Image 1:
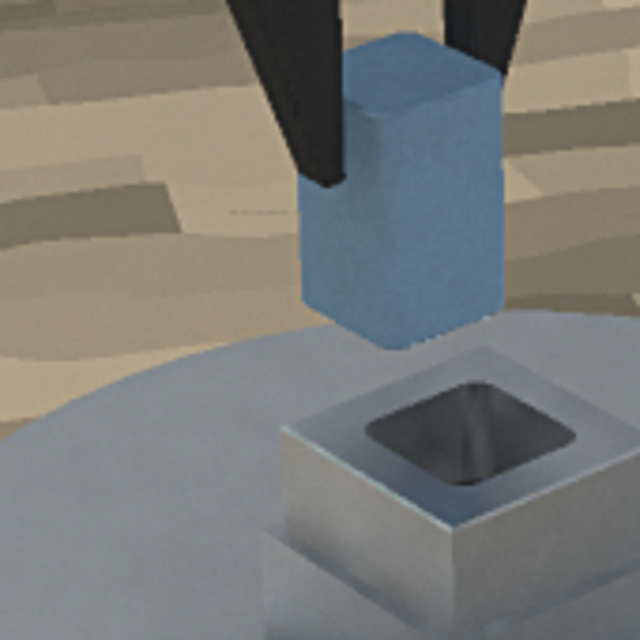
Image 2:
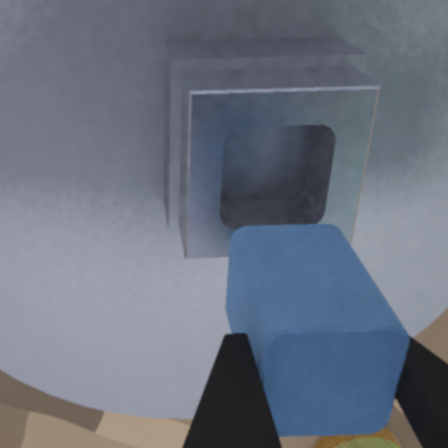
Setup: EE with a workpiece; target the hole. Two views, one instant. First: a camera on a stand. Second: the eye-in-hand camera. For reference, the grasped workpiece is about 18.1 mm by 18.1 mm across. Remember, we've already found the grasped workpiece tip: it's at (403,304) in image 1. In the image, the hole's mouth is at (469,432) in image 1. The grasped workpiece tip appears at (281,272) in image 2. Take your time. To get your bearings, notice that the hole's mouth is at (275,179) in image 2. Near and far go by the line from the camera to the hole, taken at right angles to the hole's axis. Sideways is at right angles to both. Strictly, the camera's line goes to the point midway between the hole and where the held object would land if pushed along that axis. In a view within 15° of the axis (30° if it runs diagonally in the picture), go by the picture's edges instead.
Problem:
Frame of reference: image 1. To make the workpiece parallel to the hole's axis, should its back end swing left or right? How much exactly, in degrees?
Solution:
0 degrees

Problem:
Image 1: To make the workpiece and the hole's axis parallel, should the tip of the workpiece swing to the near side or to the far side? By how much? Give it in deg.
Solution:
0 degrees

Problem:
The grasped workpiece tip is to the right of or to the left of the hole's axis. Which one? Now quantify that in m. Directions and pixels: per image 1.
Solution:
0.0072 m left

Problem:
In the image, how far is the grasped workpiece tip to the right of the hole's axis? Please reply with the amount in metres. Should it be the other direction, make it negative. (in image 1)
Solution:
-0.0072

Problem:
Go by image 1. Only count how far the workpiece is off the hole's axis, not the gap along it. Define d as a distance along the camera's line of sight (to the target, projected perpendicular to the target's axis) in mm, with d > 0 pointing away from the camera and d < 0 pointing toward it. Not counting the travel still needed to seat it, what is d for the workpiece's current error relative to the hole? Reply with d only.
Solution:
9.5

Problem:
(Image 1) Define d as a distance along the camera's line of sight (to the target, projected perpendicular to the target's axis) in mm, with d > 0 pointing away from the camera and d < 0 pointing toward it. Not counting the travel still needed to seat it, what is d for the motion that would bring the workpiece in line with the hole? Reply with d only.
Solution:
-9.5
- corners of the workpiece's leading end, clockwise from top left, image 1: (297,301), (413,256), (509,308), (391,354)
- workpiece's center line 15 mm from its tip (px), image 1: (400,187)
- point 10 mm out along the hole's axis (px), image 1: (467,355)
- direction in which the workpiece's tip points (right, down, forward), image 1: [0.08, 0.90, 0.42]
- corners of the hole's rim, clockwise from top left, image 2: (224,127), (338,124), (322,226), (218,229)
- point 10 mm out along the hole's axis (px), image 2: (289,202)
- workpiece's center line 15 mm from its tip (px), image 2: (302,323)
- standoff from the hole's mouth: 0.0117 m
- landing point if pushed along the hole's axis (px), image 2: (267,240)
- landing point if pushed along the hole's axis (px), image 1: (405,393)

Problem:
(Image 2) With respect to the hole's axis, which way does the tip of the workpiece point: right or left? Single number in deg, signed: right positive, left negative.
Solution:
0
